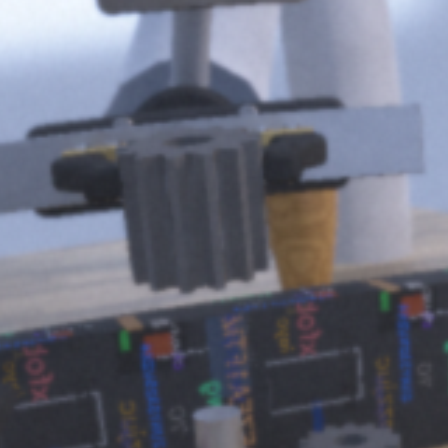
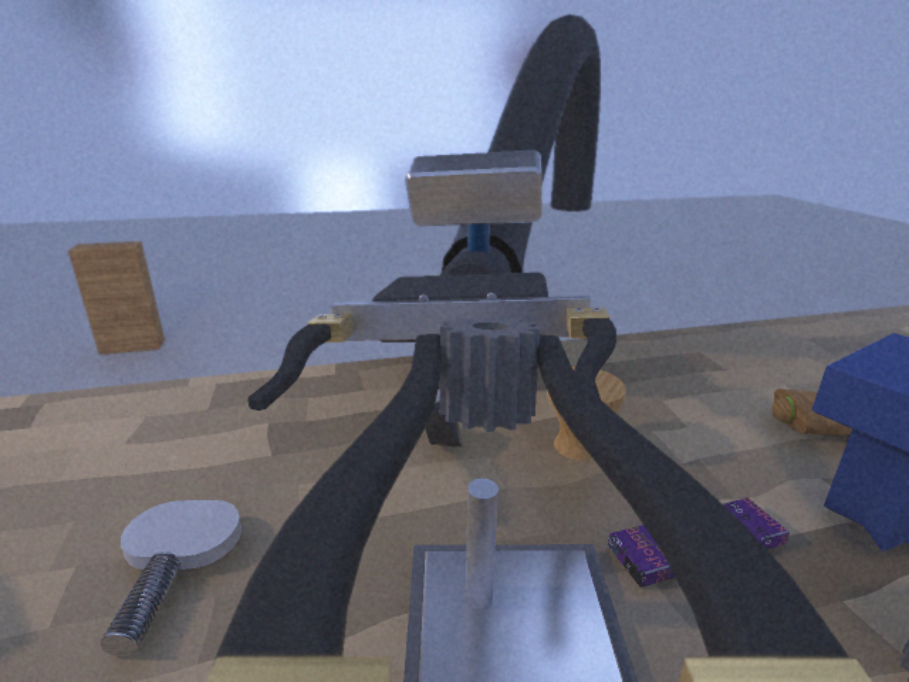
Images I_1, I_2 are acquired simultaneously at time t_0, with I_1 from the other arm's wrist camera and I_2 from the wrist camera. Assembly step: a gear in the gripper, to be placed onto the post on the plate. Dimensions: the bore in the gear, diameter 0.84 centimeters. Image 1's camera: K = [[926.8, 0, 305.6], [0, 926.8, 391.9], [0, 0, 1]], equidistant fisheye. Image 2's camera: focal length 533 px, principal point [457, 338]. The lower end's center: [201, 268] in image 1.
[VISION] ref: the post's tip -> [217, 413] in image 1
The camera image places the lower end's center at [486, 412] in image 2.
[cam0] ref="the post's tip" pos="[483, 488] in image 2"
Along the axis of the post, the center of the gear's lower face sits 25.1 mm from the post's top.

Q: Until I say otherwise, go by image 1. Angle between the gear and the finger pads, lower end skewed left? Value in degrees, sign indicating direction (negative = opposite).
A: -1
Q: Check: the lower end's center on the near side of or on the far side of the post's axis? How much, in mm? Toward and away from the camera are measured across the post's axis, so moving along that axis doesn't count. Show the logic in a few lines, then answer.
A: Image 1: lower end at [201, 268], post at [217, 413]
Image 2: lower end at [486, 412], post at [483, 488]
Let g be the gap along the axis, d the offset away from image 1's camera, and s the offset to the right in image 1
s ≈ -0.2 mm
In image 1 it looks 24.4 mm out along the axis: 0.95 g + 0.3 d = 24.4
In image 2 it looks 18.2 mm out along the axis: 0.77 g - 0.64 d - 0.04 s = 18.2
Solving: g = 25.1 mm, d = 1.8 mm
Answer: far side, 1.8 mm
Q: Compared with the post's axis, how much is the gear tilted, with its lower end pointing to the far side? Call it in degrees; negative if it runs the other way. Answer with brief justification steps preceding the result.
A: If it were straight, the gear would be seen about 81° from end-on
It's seen about 71° from end-on
Its upper end leans 81 - 71 = 10° to the near side, so its lower end points to the far side
Answer: 10
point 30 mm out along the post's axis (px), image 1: [199, 240]
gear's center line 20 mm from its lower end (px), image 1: [189, 151]
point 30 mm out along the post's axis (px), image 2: [486, 391]
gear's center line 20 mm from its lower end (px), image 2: [489, 333]
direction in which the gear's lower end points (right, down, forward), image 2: [-0.02, 0.97, 0.24]
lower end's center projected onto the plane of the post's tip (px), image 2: [483, 492]
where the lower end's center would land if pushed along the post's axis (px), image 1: [215, 410]
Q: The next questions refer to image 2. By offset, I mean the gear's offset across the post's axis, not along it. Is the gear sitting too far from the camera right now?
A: No
